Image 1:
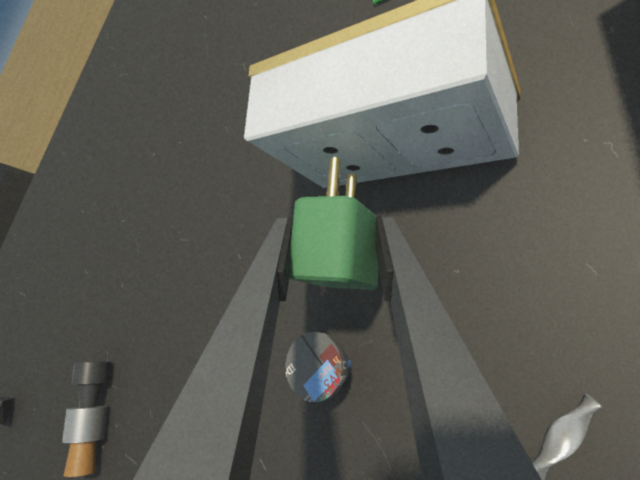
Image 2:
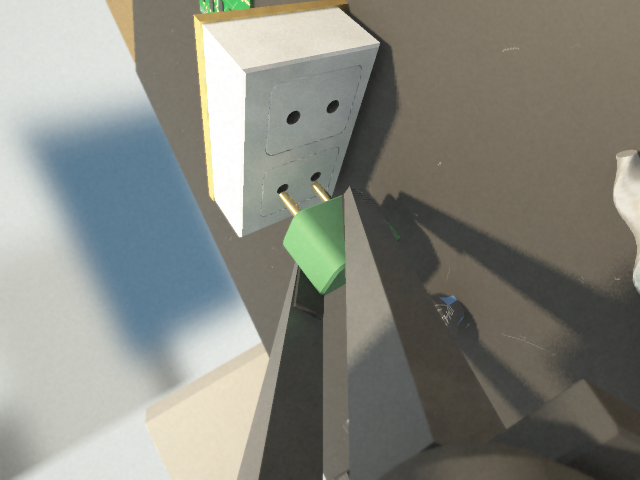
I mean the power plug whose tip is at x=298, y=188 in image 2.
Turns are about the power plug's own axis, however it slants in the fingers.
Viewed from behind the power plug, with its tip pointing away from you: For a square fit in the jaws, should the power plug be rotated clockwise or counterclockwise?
clockwise

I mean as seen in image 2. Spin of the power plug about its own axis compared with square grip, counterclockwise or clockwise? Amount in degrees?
counterclockwise, 22°
